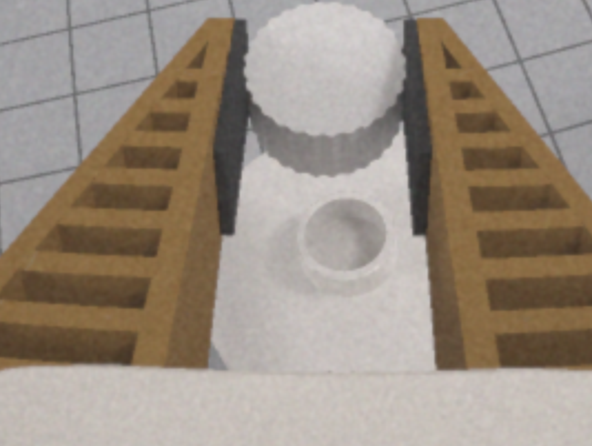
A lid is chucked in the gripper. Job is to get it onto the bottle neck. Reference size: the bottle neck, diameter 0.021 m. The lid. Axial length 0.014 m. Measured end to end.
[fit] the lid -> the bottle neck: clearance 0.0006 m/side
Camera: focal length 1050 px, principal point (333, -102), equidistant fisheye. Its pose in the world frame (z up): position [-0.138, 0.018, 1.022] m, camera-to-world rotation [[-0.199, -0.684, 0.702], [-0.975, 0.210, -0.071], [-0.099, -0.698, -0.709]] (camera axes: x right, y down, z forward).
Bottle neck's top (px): (345, 234)
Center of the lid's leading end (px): (325, 110)
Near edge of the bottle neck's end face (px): (353, 276)
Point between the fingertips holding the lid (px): (325, 60)
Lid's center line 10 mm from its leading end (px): (325, 78)
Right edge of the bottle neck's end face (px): (392, 224)
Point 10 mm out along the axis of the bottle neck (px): (340, 212)
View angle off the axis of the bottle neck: 27 deg
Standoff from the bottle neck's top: 46 mm
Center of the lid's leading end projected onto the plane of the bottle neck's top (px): (349, 227)
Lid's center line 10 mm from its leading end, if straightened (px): (319, 77)
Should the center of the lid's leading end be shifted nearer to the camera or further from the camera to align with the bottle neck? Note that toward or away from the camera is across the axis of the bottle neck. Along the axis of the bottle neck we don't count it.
Nearer
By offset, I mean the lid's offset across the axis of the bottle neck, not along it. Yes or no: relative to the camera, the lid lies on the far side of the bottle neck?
Yes
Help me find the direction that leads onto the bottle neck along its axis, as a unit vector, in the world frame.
[0.00, 0.00, -1.00]
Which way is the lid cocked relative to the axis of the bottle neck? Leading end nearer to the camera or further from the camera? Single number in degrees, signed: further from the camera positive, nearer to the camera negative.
2
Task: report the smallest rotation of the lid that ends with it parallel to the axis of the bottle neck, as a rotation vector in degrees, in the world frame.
[-5, 2, 0]
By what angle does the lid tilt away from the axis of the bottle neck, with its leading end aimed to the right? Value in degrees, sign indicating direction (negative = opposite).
-5
